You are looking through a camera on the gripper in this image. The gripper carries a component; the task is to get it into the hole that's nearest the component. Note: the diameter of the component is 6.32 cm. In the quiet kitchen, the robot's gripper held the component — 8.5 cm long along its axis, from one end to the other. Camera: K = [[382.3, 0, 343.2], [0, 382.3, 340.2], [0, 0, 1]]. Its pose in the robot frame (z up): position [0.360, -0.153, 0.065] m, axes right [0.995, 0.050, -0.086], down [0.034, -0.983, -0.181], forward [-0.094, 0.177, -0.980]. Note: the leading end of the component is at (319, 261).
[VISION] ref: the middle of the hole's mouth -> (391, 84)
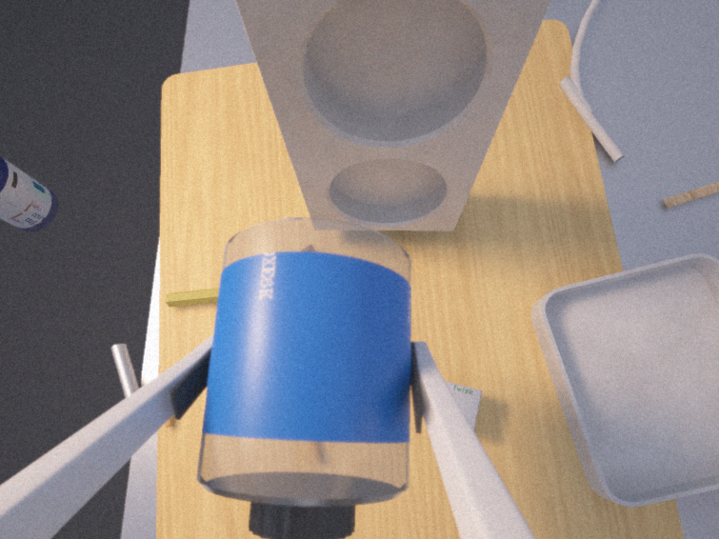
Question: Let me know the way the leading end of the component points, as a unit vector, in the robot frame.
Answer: [-0.01, 1.00, -0.03]
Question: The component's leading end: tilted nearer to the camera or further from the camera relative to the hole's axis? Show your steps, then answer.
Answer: If it were straight, the component would be seen about 68° from end-on
It's seen about 67° from end-on
Its back end leans 68 - 67 = 1° nearer to the camera, so its leading end points further from the camera
Final answer: Further
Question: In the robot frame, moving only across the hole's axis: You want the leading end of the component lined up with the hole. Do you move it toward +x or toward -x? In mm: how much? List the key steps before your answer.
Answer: Move to the right ≈ 23.1 mm, along [1.00, 0.00, -0.08]
Move further from the camera ≈ 0.3 mm, along [-0.08, 0.00, -1.00]
x: 23.1 × 1.0 + 0.3 × -0.08 = 23.1 mm
Final answer: +x, 23.1 mm
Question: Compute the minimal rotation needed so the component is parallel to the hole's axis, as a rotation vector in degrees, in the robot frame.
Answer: [2, 0, 0]
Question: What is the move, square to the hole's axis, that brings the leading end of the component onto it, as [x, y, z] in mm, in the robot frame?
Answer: [23.0, 0.0, -2.2]
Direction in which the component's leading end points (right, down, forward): [0.05, -0.98, 0.21]
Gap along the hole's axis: 72.4 mm
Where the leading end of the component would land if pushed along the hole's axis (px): (331, 81)
